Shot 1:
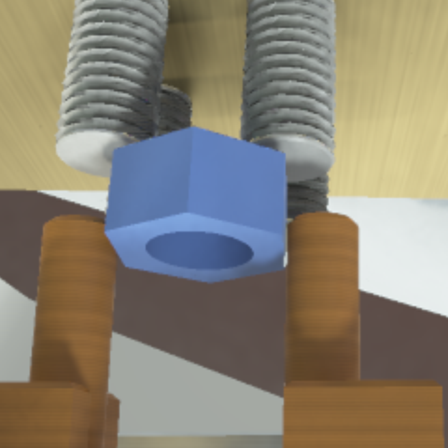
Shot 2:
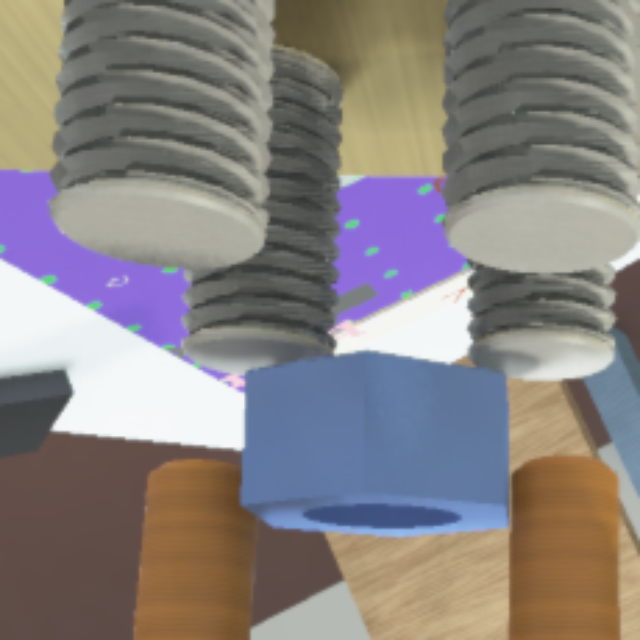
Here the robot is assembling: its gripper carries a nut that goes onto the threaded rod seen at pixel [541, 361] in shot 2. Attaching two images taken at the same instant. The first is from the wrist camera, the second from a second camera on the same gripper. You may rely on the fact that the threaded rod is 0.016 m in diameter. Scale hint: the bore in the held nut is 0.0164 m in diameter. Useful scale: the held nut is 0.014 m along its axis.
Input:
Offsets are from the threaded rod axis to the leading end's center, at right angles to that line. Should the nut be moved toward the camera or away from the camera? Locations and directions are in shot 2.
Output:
toward the camera
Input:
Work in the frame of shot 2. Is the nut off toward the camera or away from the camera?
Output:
away from the camera
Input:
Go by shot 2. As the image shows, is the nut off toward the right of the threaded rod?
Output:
No
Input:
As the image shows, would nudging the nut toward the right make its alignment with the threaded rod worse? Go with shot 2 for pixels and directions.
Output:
No
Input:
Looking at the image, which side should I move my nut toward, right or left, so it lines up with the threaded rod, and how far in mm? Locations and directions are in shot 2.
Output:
Right, 16.2 mm
